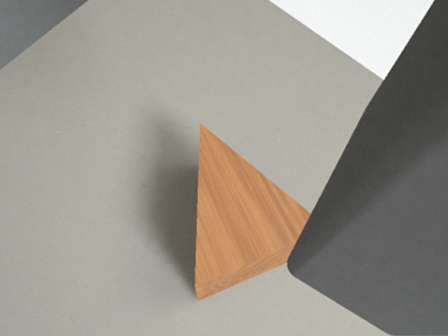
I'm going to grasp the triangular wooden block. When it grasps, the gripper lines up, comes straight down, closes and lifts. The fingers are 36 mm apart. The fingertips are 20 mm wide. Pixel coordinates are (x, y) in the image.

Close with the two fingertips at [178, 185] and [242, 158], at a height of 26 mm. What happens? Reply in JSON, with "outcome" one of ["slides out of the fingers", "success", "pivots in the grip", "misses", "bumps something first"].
{"outcome": "success"}
